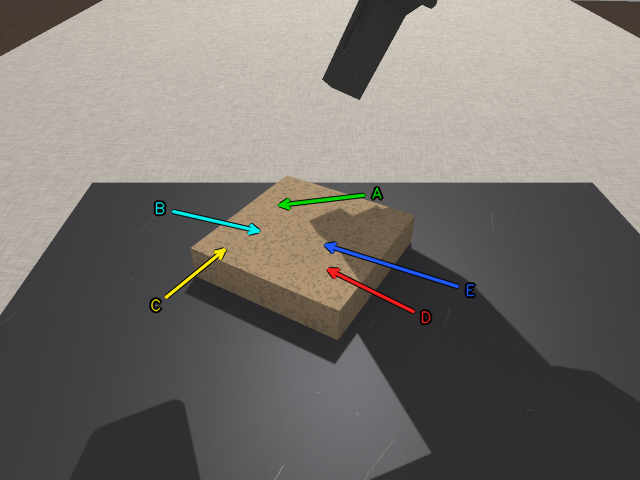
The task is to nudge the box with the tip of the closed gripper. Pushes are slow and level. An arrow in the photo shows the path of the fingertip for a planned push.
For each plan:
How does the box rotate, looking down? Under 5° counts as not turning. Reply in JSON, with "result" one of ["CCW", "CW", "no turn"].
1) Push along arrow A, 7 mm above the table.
{"result": "CCW"}
